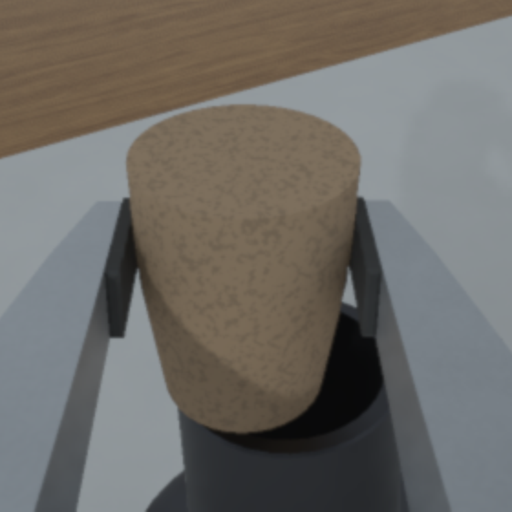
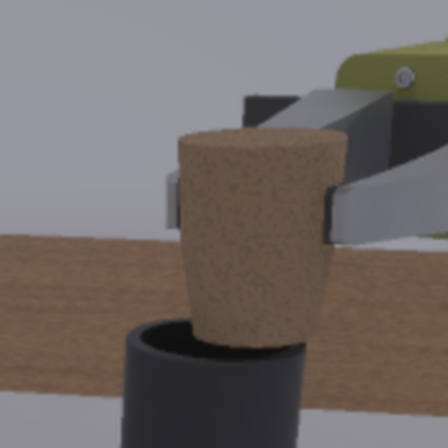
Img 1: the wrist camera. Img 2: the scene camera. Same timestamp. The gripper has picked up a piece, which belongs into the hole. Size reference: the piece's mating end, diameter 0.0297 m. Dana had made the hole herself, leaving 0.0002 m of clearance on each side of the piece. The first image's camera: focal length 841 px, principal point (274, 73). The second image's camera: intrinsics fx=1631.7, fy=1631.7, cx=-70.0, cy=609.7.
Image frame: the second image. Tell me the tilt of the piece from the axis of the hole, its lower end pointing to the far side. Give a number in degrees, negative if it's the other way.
-1
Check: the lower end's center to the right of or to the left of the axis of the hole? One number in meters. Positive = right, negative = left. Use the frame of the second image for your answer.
0.0075
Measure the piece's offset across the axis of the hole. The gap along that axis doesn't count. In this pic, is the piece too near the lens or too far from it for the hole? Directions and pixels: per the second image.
Too near
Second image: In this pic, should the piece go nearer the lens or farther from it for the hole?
Farther
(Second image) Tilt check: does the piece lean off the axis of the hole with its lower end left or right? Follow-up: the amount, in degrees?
2° right
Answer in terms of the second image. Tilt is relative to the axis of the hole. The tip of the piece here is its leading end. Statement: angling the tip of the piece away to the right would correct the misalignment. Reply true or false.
false
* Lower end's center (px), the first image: (243, 370)
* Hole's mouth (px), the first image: (288, 363)
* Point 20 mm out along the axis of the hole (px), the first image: (284, 257)
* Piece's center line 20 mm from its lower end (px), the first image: (243, 261)
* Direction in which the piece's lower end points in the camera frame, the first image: [-0.02, 0.92, 0.40]
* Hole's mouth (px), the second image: (215, 338)
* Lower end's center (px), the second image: (254, 332)
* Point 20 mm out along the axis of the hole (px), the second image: (222, 238)
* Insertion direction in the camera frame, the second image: [0.00, 0.91, 0.41]
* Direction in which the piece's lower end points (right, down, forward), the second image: [0.04, 0.92, 0.38]
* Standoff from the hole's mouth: 0.0018 m
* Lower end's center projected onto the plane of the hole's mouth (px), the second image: (253, 341)
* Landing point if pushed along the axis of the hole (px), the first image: (244, 379)
